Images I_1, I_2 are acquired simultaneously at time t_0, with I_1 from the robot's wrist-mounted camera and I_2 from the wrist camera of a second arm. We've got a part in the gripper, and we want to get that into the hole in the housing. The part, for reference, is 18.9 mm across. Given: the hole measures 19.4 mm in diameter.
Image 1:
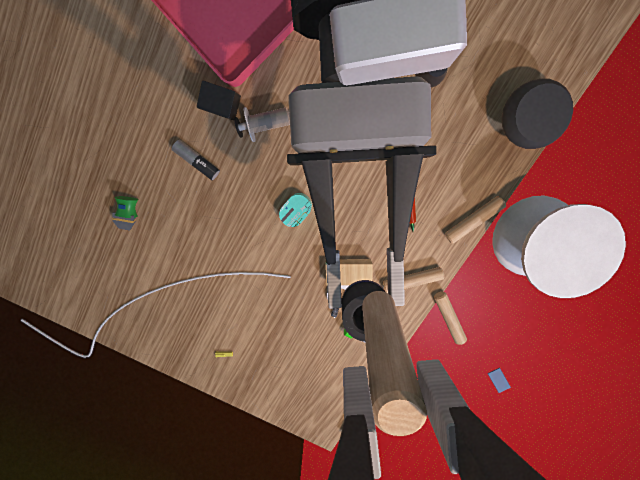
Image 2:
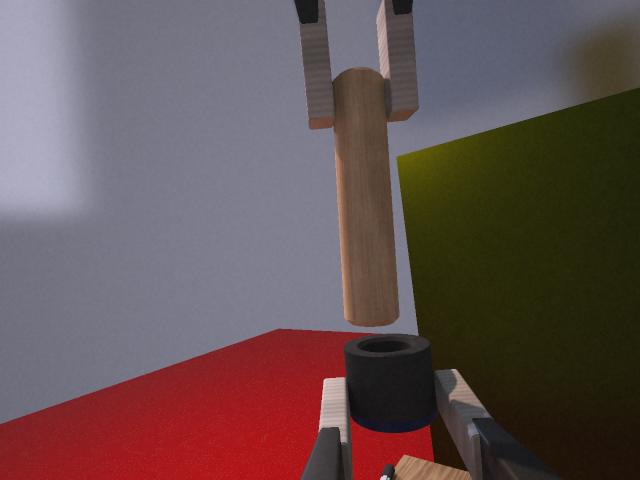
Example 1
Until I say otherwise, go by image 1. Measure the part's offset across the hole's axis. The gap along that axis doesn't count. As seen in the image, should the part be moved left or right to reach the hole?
Left

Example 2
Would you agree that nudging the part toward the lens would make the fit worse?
Yes

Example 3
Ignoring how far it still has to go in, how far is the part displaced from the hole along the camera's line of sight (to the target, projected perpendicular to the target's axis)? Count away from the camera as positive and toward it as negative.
-14.4 mm

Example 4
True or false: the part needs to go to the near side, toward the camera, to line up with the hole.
False

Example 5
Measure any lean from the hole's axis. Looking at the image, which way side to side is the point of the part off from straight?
Right

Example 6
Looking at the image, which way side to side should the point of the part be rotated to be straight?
Left

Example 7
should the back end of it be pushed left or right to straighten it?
right
